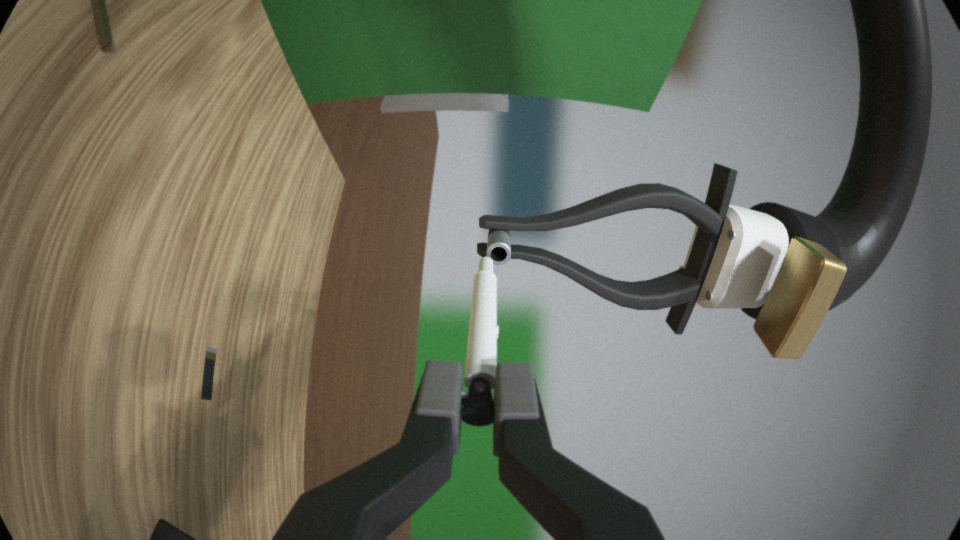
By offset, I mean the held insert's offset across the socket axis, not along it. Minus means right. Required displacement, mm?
-5 mm
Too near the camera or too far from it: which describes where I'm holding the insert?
Too far from it.
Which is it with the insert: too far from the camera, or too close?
Too far from the camera, 3 mm.
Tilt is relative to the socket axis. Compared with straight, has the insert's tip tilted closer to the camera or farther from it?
Closer to the camera.
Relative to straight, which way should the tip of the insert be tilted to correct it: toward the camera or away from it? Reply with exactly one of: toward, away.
away
